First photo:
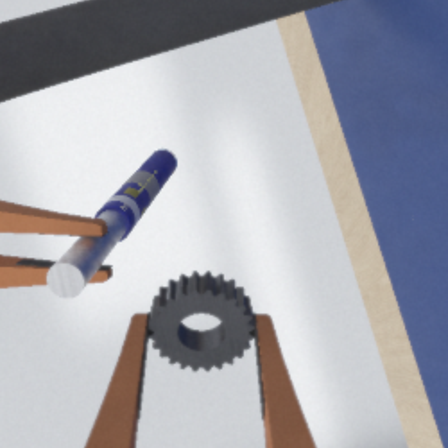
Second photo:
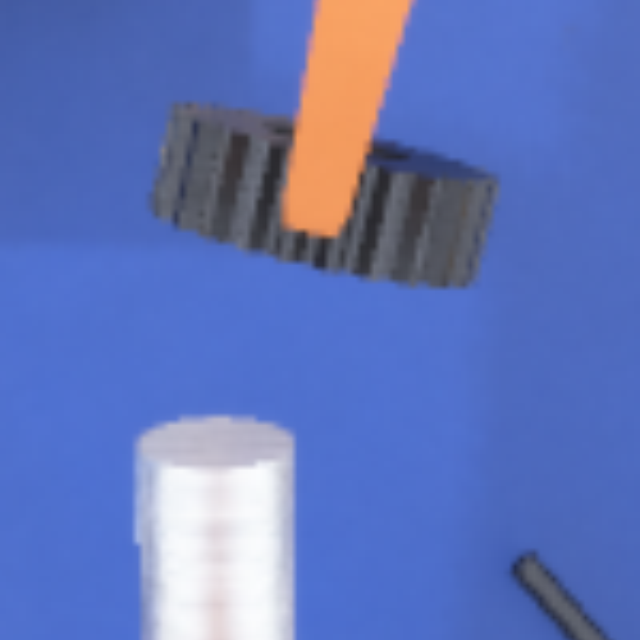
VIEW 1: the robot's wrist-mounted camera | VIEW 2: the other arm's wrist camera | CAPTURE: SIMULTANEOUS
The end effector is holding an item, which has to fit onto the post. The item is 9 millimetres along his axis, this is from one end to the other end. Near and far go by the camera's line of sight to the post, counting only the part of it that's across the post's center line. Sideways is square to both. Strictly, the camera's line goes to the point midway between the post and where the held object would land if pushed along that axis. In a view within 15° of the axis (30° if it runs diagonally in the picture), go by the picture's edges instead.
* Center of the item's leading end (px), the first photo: (201, 312)
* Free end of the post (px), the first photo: (65, 281)
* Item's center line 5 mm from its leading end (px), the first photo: (201, 323)
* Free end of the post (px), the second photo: (215, 442)
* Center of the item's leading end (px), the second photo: (312, 244)
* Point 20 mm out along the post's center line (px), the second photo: (211, 174)
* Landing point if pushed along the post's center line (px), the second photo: (312, 288)
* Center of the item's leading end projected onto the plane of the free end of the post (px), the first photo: (203, 306)
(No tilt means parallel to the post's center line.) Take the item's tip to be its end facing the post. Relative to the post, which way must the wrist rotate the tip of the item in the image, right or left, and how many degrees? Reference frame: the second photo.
Right, 13.2 degrees
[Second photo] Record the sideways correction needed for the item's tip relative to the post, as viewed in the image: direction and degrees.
Right, 13.2°
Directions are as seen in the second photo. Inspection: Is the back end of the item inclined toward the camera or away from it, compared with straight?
The back end is inclined 6.5° away from the camera.
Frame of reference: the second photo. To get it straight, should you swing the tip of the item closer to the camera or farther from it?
farther
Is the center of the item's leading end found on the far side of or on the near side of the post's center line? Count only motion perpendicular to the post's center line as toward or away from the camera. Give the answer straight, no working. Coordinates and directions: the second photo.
Far side
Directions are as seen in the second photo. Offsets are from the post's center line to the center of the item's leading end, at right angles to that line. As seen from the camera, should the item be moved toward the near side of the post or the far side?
near
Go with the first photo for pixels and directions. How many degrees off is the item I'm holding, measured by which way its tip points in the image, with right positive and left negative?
-12.2°
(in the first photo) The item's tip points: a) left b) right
a
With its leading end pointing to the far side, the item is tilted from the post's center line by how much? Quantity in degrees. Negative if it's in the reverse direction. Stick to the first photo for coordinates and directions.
-8.2
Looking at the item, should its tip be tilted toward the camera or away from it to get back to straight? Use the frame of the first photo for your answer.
away
